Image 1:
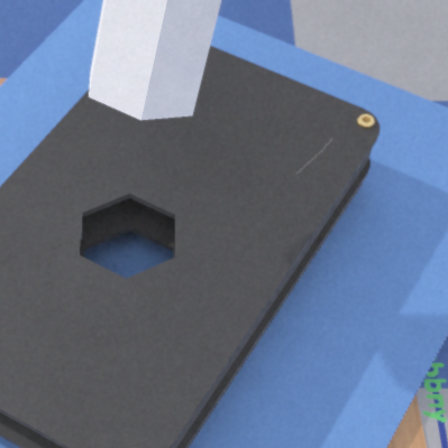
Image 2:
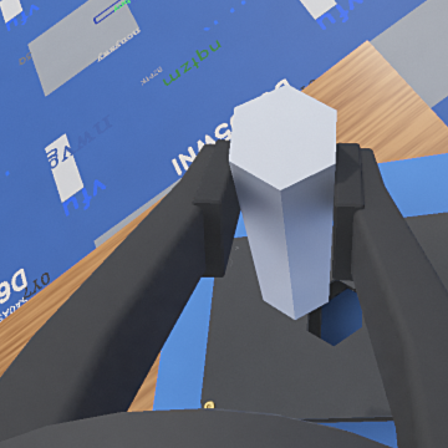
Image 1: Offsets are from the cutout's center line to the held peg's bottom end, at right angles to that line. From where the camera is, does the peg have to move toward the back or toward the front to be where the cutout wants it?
front

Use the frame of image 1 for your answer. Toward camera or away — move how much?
2 mm toward the camera.

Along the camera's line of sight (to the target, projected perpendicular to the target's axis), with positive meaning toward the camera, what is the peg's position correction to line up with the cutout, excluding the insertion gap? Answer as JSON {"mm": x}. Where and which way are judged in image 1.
{"mm": 2}

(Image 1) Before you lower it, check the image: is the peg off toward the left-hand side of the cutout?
No

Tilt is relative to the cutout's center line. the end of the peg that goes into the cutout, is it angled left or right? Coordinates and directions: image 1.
left

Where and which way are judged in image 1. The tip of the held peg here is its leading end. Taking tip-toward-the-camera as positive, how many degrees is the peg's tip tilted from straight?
19 degrees

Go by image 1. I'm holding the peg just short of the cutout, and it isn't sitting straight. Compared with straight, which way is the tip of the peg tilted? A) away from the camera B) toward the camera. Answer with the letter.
B

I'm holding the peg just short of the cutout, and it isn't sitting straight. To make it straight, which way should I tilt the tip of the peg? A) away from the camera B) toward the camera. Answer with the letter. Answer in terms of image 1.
A
